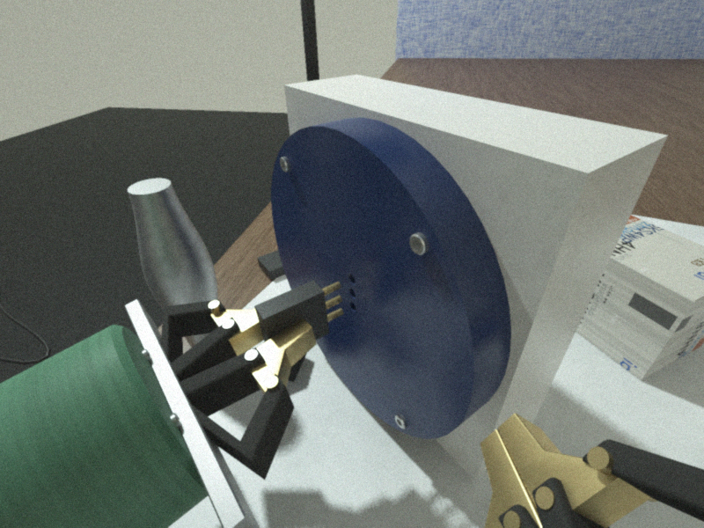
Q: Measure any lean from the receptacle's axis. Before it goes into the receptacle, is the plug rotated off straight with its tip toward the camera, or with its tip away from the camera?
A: It's rotated with its tip toward the camera.

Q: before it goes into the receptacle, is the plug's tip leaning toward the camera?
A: yes

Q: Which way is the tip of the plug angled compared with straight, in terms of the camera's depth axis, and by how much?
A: Toward the camera, 4.0°
